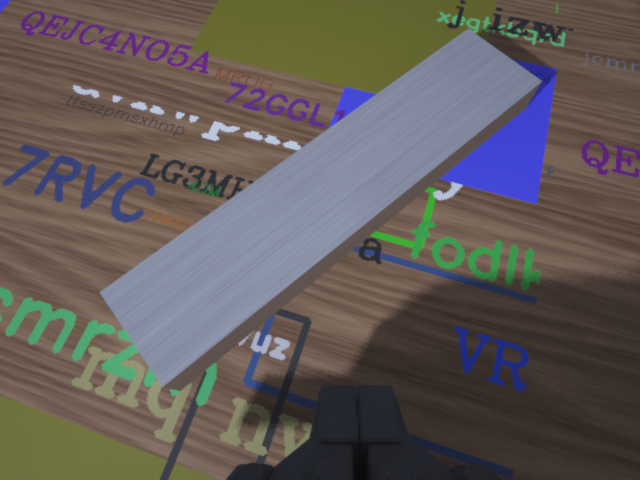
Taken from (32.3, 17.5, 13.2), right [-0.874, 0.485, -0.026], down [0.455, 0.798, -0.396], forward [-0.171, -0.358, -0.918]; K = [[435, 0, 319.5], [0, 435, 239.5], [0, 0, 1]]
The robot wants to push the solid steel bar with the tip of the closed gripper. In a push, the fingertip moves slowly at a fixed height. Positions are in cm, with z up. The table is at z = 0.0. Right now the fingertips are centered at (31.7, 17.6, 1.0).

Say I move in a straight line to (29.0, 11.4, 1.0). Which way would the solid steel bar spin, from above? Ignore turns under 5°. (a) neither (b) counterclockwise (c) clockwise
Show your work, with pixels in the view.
The push goes from (355, 419) to (327, 192).
In the view, it goes mostly up.
The center of mass is at (341, 188). Projected to the push's height, it's at (341, 183).
The push's line passes left of the center of mass.
Pushing up, left of the center of mass, turns it clockwise.
Answer: c
